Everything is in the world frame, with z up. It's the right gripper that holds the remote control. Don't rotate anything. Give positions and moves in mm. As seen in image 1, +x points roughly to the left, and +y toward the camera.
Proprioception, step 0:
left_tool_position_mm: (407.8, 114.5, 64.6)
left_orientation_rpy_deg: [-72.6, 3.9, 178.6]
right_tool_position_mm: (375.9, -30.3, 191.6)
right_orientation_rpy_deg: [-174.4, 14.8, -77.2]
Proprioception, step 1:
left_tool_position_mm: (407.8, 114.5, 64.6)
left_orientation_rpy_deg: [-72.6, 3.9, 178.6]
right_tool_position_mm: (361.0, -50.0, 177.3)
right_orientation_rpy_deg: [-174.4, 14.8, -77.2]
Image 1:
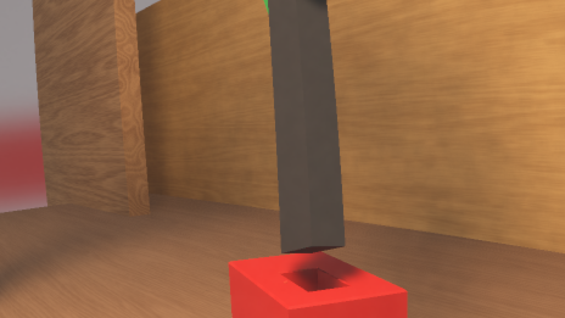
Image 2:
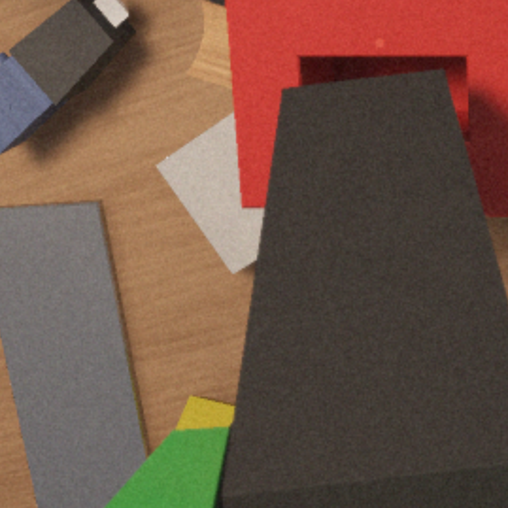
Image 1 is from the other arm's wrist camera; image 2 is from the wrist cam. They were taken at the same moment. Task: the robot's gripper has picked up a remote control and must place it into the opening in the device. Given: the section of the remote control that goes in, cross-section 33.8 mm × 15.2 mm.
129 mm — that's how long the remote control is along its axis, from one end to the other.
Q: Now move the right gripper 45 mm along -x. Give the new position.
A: (316.0, -50.0, 177.3)
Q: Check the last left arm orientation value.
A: [-72.6, 3.9, 178.6]
